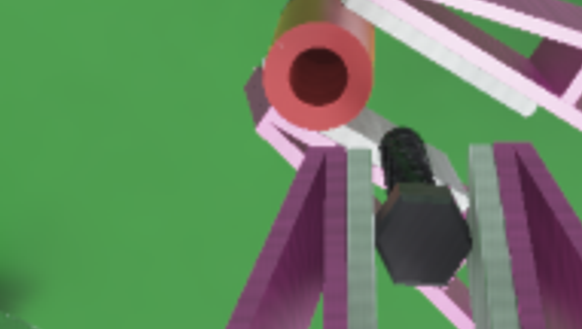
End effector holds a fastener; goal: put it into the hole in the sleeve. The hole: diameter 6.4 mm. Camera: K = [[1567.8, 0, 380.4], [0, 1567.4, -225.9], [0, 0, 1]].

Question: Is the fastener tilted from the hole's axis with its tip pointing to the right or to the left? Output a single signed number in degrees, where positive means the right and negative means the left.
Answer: -3
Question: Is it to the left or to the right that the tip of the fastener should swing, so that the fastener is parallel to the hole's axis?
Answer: Right
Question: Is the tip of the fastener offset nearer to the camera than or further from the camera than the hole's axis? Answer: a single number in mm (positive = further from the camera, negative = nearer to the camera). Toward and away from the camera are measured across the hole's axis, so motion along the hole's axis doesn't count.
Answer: 6.5
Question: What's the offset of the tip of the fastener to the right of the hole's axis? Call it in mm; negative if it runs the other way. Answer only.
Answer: 9.2
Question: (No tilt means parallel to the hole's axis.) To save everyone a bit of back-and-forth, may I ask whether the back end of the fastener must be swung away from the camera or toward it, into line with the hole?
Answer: Away
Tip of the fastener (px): [401, 148]
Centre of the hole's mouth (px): [318, 76]
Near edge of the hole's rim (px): [320, 47]
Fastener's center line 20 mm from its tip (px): [414, 204]
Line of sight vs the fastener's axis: 15°
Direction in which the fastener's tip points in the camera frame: [-0.05, -0.02, 1.00]
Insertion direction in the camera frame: [0.00, -0.05, 1.00]
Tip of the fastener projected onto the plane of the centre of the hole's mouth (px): [401, 142]
